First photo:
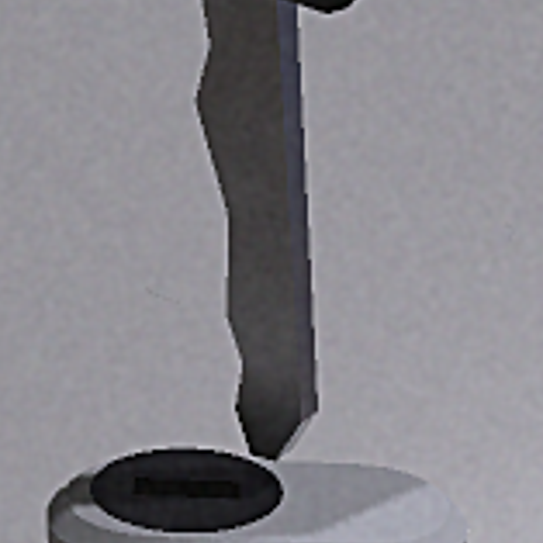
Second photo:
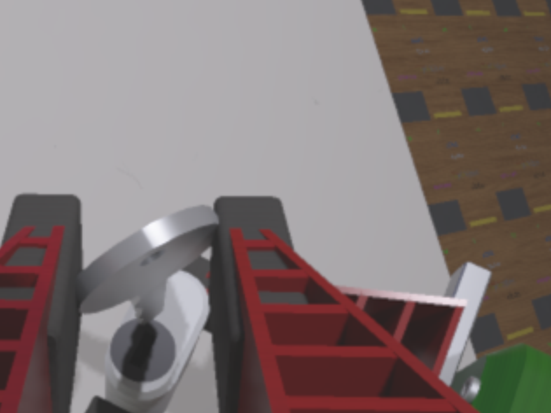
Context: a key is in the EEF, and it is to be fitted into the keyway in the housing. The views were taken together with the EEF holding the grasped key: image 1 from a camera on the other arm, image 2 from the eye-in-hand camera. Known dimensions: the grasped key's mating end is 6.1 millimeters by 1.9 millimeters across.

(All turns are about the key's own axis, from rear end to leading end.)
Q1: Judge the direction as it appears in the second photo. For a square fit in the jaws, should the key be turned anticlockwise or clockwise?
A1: clockwise
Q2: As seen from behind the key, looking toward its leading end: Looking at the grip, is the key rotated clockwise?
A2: no
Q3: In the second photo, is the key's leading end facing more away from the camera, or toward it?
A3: away
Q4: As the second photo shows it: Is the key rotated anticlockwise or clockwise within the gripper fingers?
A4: anticlockwise
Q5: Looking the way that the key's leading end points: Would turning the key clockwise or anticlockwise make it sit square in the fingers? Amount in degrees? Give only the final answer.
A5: 31° clockwise
